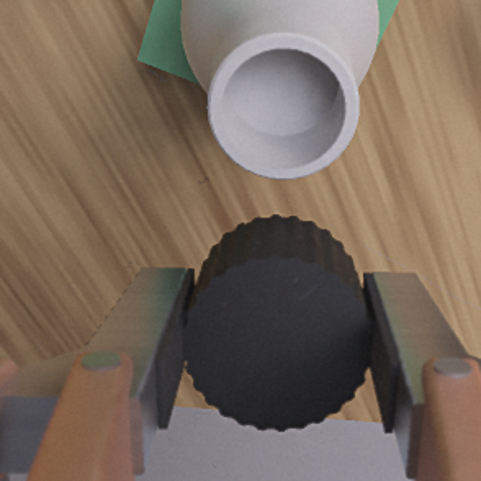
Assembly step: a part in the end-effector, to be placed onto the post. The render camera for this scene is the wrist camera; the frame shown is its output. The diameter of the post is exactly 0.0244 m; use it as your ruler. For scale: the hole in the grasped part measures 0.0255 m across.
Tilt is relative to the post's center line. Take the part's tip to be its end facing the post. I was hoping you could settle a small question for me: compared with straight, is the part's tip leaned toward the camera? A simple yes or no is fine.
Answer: No
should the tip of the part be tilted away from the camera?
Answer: no
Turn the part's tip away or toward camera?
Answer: toward
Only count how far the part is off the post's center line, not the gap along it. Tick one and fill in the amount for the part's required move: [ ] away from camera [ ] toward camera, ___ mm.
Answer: Toward camera, 32.7 mm
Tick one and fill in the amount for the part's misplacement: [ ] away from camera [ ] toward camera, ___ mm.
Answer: Away from camera, 32.7 mm
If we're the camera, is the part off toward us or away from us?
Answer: away from us
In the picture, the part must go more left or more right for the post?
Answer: More right
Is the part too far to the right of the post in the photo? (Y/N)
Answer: N
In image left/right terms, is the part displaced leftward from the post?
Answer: Yes
